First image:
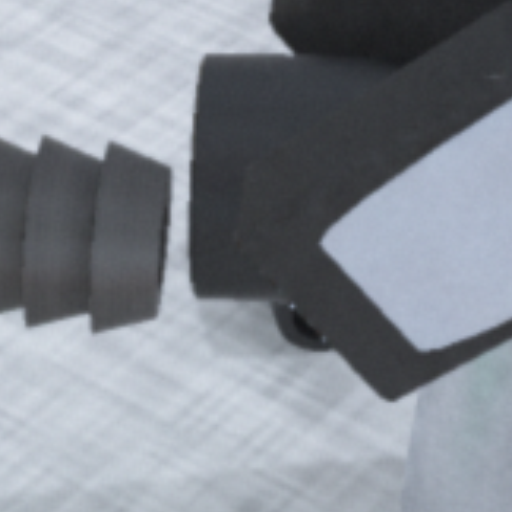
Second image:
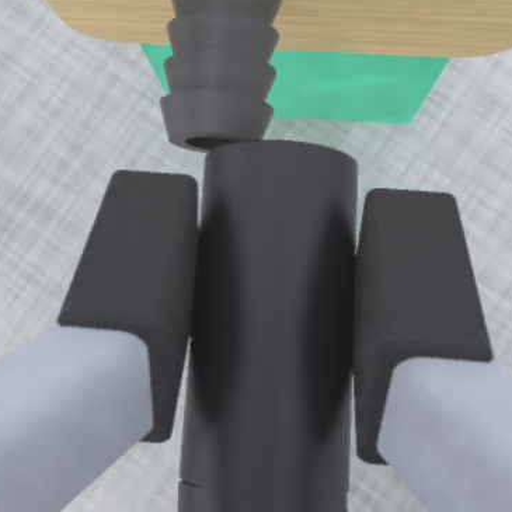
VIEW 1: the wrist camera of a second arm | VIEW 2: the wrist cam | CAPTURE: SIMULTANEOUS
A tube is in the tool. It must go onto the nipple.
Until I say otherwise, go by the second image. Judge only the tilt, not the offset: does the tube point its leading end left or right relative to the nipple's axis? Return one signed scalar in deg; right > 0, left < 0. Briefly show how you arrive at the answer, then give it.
Leading end at [280, 162]
30 mm back along its center line: [266, 415]
If it were straight, that would be at [264, 414]
The difference has a component of 1.7 px right
At about 8.72 px/mm, that's 1.7 / 8.72 = 0.2 mm
Its tail end leans asin(0.2 / 30) = 0° that way
=> 0
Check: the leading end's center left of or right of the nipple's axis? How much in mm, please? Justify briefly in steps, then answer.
Leading end at [280, 162], nipple at [213, 143]
Gap along the axis ≈ 1.8 mm
Pushed straight on, it lands at [281, 147]
Its miss has a component of 68.2 px right
Scale that way ≈ 8.02 px/mm
Offset = 68.2 / 8.02 = 8.5 mm
=> 8.5 mm right
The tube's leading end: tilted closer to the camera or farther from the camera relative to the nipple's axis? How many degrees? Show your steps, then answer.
Leading end at [280, 162]
30 mm back along its center line: [266, 415]
If it were straight, that would be at [264, 414]
The difference has a component of 2.2 px closer to the camera
At about 1.15 px/mm, that's 2.2 / 1.15 = 1.9 mm
Its tail end leans asin(1.9 / 30) = 4° that way, so its leading end points farther from the camera
=> 4° farther
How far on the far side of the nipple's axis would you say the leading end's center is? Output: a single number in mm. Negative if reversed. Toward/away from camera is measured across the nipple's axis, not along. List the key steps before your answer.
The second image: leading end at [280, 162], nipple at [213, 143]
The first image: leading end at [199, 177], nipple at [163, 243]
Let g be the gap along the axis, d the offset away from the second image's camera, and s the offset to the right in the second image
s ≈ 8.5 mm
In the second image it looks 1.5 mm out along the axis: 0.97 g + 0.23 d - 0.01 s = 1.5
In the first image it looks -5.3 mm across the axis (down is positive): 0.83 d - 0.56 s = -5.3
Solving: g = 1.8 mm, d = -0.7 mm
=> -0.7
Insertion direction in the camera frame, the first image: [-0.99, -0.11, 0.11]
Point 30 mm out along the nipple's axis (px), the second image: [193, 391]
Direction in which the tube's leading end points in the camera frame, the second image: [0.07, -0.97, 0.25]
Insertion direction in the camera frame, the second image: [0.08, -0.98, 0.19]
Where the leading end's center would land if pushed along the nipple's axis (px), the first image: [175, 175]
